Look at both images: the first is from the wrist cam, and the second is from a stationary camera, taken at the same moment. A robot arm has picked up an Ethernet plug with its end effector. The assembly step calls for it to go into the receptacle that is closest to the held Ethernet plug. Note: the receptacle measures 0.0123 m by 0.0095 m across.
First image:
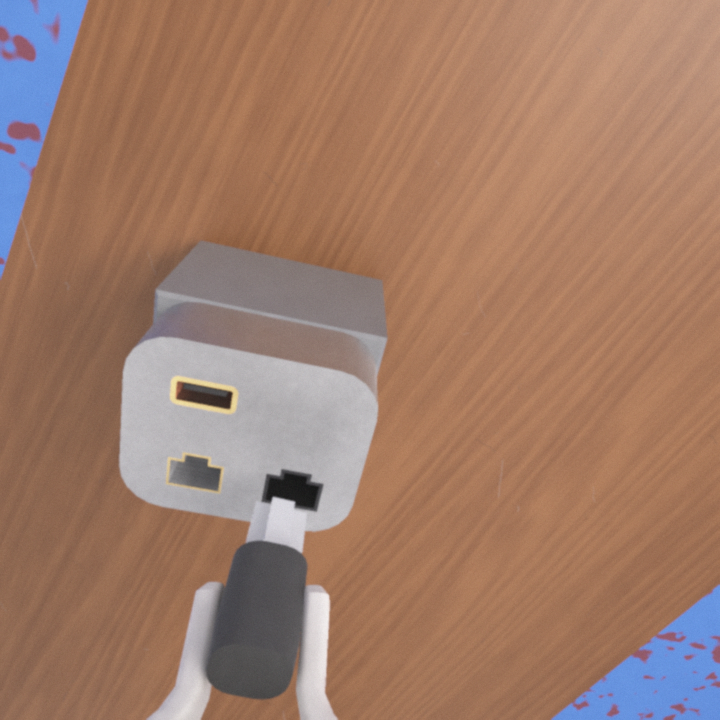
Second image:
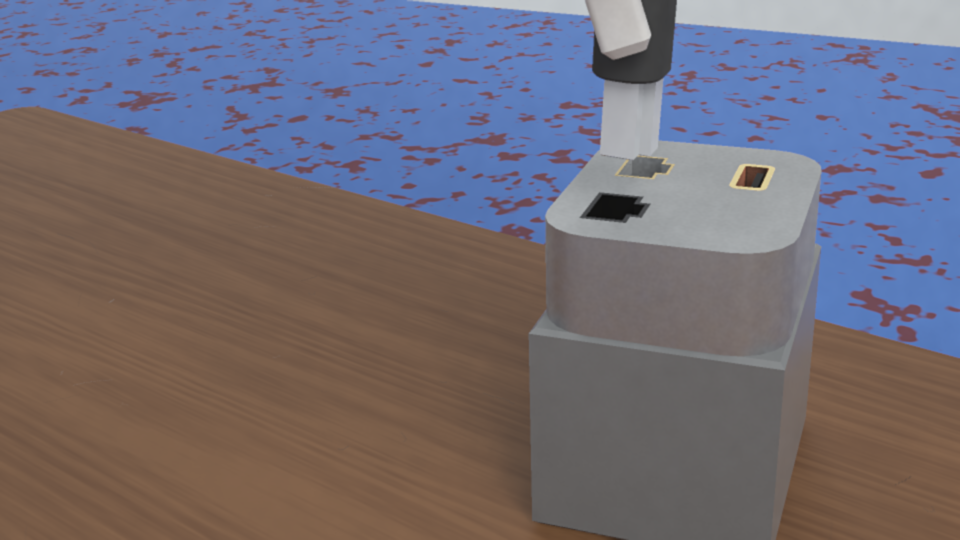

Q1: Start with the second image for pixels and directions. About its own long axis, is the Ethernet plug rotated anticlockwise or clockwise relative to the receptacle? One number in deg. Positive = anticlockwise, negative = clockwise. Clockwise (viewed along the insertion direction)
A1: -3
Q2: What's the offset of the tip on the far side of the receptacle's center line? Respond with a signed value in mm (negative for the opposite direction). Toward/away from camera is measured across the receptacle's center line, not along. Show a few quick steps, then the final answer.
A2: The second image: tip at (626, 148), receptacle at (612, 207)
The first image: tip at (278, 517), receptacle at (292, 493)
Let g be the gap along the axis, d the offset away from the second image's camera, and s the offset to the right in the second image
s ≈ 2.5 mm
In the second image it looks 11.2 mm out along the axis: 0.93 g + 0.37 d = 11.2
In the first image it looks -2.1 mm across the axis (right is positive): -0.98 d - 0.21 s = -2.1
Solving: g = 11.4 mm, d = 1.6 mm
Answer: 1.6
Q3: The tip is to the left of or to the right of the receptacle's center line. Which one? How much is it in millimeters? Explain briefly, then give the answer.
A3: Tip at (626, 148), receptacle at (612, 207)
Gap along the axis ≈ 11.4 mm
Pushed straight in, it lands at (625, 204)
Its miss has a component of 12.9 px to the right
Scale that way ≈ 5.17 px/mm
Offset = 12.9 / 5.17 = 2.5 mm
Answer: 2.5 mm right
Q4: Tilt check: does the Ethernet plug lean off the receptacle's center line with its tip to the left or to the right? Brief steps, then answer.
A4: Tip at (626, 148)
10 mm back along its center line: (629, 98)
If it were straight, that would be at (626, 98)
The difference has a component of 2.7 px to the right
At about 5.36 px/mm, that's 2.7 / 5.36 = 0.5 mm
Its rear end leans asin(0.5 / 10) = 3° that way, so its tip points to the left
Answer: Left
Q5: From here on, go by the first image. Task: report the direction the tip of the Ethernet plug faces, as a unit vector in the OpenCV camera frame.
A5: [-0.01, -0.42, 0.91]
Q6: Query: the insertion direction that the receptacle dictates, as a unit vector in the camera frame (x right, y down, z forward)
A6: [0.00, -0.46, 0.89]
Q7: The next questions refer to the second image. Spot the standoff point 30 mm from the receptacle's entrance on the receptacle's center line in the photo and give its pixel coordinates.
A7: (614, 55)
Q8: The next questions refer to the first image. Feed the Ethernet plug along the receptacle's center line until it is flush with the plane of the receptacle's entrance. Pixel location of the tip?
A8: (284, 485)
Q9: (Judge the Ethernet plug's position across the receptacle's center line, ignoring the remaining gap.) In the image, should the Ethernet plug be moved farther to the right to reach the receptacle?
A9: Yes
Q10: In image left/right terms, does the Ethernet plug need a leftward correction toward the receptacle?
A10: No
